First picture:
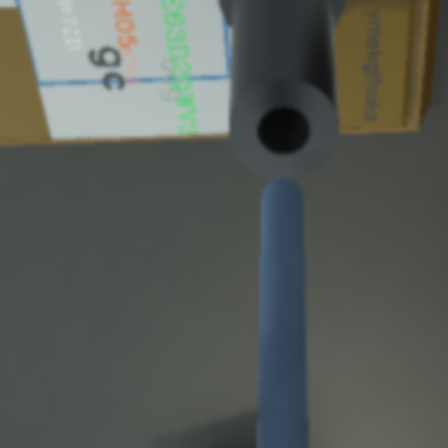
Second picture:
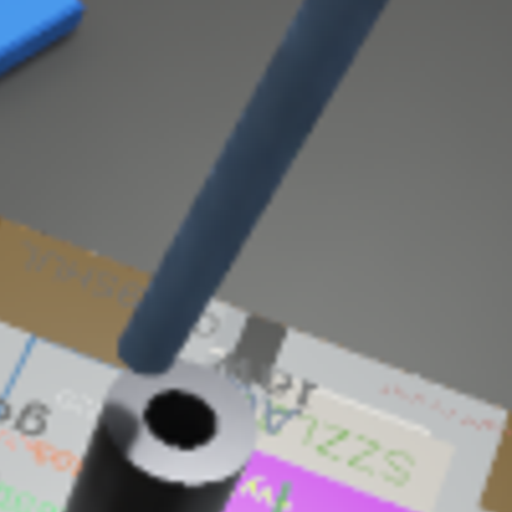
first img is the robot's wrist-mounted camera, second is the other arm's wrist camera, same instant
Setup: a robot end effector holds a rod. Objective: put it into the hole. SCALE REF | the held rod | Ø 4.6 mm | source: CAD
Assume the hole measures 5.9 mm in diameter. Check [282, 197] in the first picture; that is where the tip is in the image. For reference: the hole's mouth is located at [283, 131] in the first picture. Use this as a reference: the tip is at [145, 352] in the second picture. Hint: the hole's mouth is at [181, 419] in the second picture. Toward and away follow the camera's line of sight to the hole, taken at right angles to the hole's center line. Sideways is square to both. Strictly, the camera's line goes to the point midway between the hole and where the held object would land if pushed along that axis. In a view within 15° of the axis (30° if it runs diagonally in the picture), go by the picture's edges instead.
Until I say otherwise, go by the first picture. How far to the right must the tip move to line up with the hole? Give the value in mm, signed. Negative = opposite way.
0
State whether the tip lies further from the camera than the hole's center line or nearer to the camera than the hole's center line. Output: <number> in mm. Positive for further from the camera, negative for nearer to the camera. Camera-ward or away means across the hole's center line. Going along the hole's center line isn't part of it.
4
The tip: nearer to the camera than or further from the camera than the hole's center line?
further
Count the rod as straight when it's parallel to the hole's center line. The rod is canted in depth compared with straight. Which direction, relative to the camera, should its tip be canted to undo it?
Toward the camera
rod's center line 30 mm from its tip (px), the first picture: [282, 377]
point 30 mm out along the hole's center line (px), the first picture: [286, 326]
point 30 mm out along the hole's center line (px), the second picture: [298, 144]
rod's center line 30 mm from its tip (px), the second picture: [303, 74]
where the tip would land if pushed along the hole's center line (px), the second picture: [128, 396]
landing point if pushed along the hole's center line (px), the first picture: [282, 166]
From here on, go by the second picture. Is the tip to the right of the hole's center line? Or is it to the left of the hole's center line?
left
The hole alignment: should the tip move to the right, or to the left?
right
